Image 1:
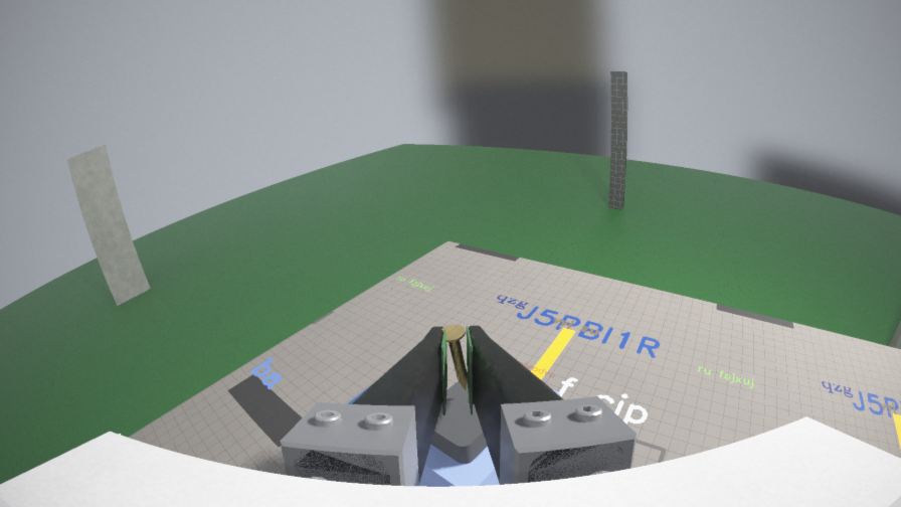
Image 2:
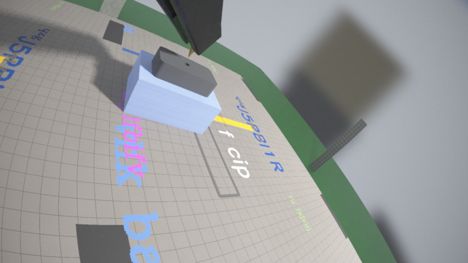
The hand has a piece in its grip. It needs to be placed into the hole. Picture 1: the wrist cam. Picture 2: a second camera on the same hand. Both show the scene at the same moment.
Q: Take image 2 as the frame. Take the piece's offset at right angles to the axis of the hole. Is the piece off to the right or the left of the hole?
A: It's off to the left.
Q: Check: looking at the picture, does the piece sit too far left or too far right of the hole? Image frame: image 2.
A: Too far left
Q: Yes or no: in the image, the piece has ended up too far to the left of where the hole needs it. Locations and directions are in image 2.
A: Yes
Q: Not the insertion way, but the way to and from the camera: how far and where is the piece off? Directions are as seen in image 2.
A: 3.3 mm too far from the camera
